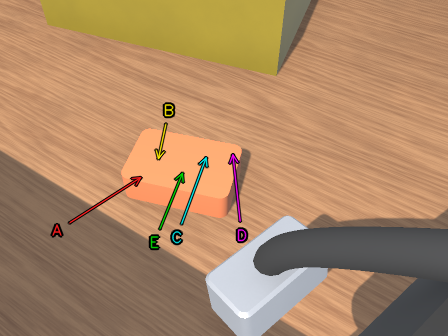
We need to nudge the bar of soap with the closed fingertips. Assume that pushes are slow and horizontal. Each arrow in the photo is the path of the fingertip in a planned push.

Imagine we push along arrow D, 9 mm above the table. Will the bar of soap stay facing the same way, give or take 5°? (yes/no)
no

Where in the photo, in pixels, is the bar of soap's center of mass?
[183, 171]

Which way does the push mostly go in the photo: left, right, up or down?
up
